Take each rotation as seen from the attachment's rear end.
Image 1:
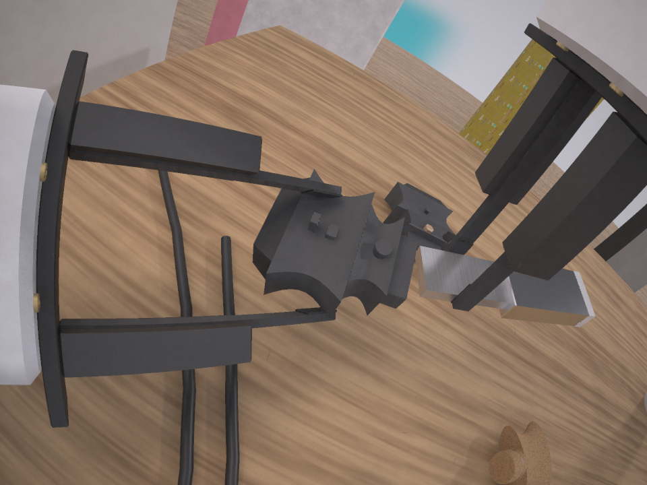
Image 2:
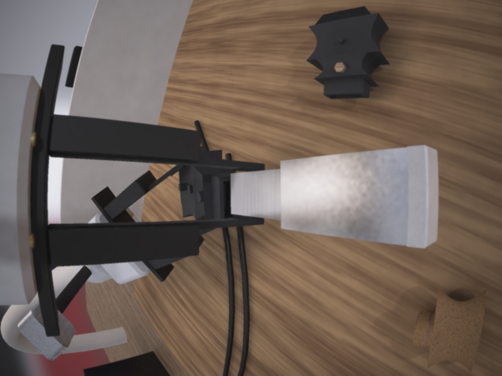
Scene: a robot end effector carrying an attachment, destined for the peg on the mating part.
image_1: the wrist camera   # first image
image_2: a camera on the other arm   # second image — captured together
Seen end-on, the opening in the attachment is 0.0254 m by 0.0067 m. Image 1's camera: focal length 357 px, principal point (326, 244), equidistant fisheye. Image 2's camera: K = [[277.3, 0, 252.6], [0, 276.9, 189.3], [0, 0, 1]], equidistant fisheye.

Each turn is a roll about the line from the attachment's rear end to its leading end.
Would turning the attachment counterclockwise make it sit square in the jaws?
No

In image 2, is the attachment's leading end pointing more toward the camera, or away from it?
Toward
